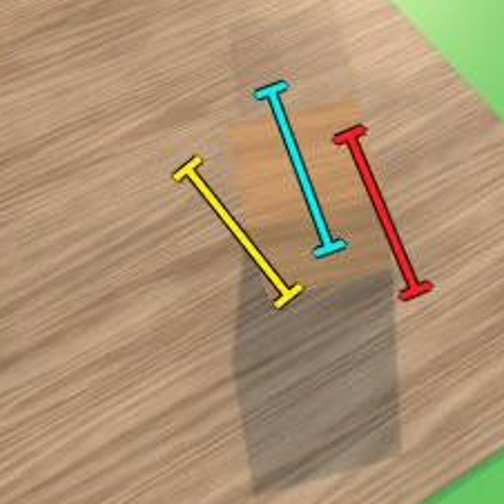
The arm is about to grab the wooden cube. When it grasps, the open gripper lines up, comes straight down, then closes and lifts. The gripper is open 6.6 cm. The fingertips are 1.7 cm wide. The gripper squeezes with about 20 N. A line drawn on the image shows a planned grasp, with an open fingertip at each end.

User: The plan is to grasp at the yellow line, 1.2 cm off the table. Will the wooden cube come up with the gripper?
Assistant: No.
